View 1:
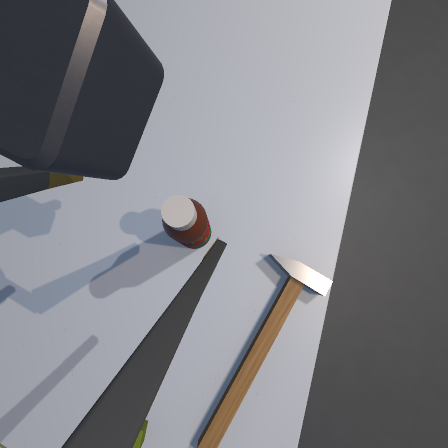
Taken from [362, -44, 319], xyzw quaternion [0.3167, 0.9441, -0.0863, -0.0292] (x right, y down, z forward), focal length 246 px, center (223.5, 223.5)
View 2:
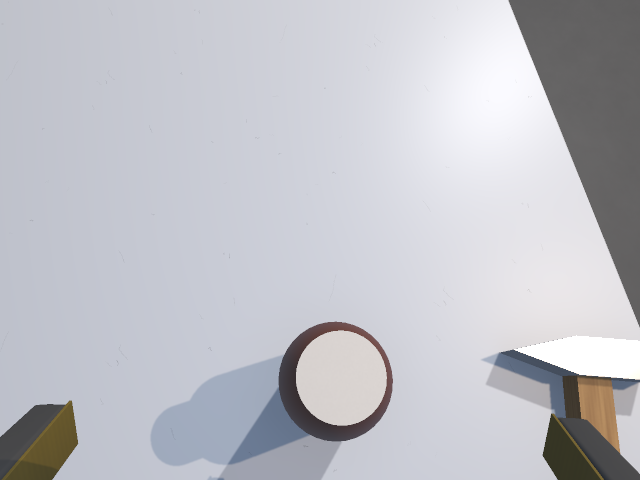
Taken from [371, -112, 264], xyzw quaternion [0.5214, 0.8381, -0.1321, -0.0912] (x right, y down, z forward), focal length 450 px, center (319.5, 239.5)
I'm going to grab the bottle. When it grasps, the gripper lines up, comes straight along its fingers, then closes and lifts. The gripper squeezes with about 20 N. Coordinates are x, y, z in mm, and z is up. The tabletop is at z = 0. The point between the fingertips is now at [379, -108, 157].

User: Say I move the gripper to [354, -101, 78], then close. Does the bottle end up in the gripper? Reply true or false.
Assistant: true

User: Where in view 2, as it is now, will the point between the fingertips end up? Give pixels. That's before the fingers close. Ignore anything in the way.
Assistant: [354, 362]
